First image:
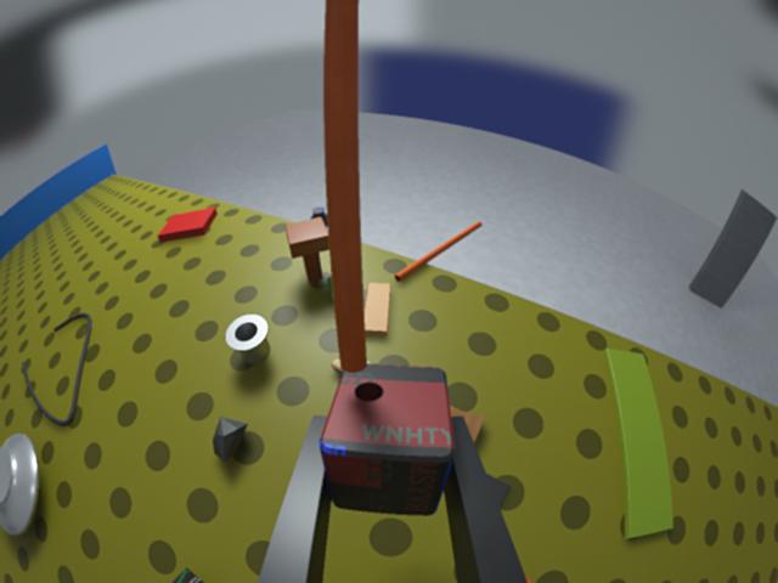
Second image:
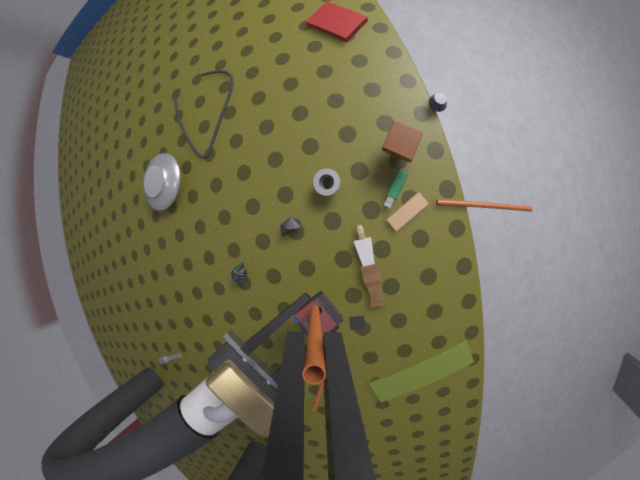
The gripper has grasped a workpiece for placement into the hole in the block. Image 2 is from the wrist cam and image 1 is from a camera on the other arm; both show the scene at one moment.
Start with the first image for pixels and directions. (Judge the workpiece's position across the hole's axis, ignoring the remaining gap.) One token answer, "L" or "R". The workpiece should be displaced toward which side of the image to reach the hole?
R

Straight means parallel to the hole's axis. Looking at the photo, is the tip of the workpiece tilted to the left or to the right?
To the right.

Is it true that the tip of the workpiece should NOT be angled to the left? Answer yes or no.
no

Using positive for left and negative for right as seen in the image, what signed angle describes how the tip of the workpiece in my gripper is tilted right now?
-2°
